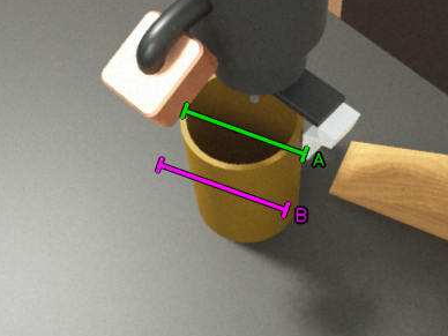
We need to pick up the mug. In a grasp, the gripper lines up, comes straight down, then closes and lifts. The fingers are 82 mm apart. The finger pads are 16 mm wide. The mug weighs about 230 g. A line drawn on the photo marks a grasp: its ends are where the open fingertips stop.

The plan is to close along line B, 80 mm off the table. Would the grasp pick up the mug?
No.
